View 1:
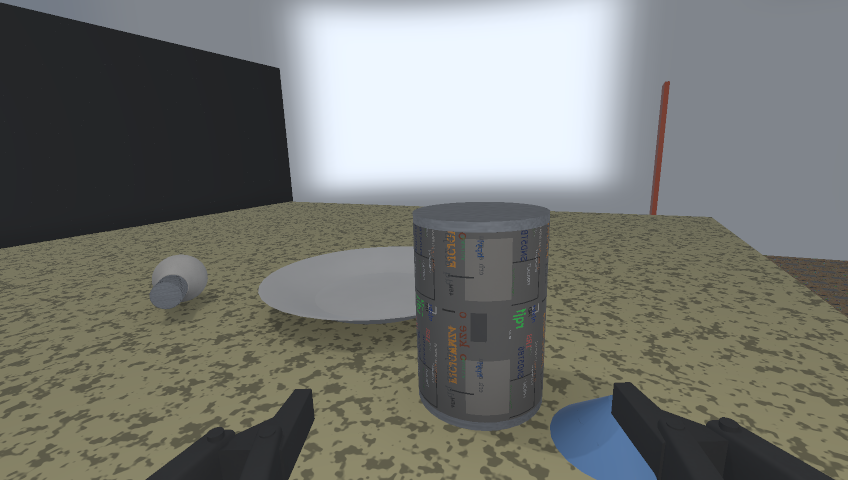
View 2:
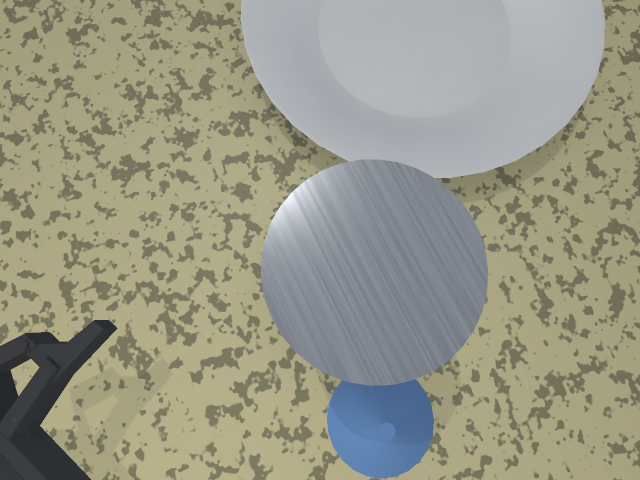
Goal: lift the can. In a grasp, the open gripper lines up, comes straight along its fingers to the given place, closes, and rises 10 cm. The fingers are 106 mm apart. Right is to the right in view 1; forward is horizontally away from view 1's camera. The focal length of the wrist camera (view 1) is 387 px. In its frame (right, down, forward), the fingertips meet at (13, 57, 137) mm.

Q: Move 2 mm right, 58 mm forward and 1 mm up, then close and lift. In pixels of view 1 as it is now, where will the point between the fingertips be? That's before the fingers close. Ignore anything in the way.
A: (455, 327)

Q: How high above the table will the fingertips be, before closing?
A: 56 mm

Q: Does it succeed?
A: No

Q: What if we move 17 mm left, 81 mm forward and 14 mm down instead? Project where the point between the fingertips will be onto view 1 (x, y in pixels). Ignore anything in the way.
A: (419, 334)

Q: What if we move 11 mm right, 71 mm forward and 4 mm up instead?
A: (469, 310)

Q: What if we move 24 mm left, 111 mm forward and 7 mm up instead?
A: (407, 283)

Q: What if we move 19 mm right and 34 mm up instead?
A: (519, 311)

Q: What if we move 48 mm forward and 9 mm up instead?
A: (452, 320)

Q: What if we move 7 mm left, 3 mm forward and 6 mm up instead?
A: (442, 382)

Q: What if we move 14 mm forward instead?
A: (458, 379)
